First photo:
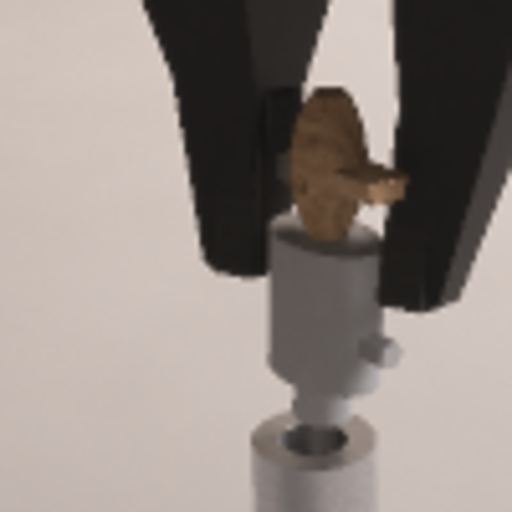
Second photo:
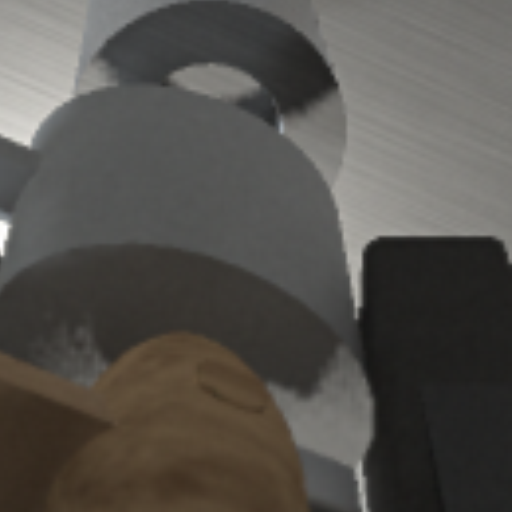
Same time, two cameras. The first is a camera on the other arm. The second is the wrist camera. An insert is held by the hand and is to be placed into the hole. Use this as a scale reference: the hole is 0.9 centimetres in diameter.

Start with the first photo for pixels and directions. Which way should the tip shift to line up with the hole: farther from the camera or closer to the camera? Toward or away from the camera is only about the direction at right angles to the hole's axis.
farther

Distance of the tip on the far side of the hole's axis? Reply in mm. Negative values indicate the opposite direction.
-1

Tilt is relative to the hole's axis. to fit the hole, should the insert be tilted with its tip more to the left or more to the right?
right

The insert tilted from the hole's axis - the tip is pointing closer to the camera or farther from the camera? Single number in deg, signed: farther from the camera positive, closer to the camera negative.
-2

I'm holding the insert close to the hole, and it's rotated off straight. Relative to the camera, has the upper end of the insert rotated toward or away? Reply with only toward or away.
away
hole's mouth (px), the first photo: [314, 438]
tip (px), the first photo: [322, 414]
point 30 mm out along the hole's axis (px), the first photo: [310, 236]
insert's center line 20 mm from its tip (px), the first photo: [326, 277]
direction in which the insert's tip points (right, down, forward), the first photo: [-0.02, 0.97, 0.26]
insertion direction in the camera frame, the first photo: [0.02, 0.96, 0.29]
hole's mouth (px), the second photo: [207, 133]
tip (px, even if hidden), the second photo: [186, 155]
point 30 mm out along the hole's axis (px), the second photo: [223, 359]
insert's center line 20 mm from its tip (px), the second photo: [181, 317]
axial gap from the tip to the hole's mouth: 4 mm
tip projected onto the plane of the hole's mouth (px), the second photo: [185, 132]
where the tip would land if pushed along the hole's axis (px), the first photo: [323, 440]
